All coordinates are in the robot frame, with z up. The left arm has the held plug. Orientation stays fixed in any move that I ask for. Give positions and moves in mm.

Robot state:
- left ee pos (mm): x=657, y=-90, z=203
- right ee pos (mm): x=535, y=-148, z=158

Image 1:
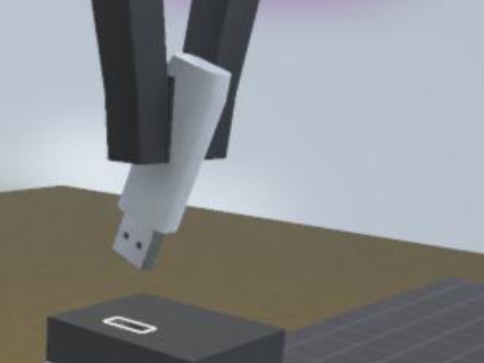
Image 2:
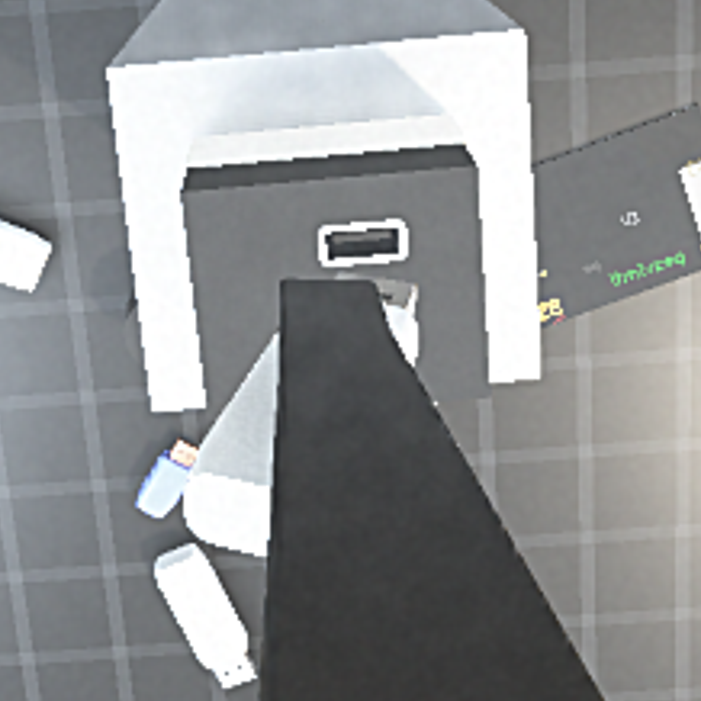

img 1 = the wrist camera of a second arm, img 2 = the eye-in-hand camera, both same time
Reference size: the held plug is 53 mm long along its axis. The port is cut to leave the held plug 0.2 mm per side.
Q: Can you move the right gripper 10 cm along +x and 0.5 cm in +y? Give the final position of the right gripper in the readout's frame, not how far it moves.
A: x=635, y=-143, z=158
